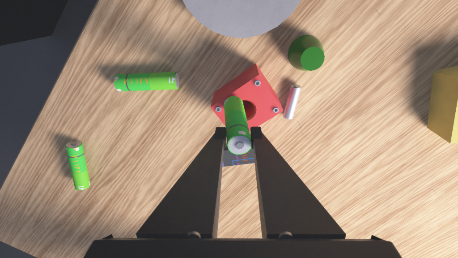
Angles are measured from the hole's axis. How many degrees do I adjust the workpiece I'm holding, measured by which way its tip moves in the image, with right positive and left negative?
4°
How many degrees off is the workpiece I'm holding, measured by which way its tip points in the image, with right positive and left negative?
-4°
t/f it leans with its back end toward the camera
false
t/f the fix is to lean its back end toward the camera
true
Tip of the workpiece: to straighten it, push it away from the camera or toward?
Away
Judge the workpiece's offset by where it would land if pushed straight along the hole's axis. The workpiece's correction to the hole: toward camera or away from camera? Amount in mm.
Away from camera, 7.6 mm.
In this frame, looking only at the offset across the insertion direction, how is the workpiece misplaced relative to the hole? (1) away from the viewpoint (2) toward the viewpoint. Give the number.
2
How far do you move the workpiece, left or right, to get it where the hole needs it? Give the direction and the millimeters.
10.6 mm right
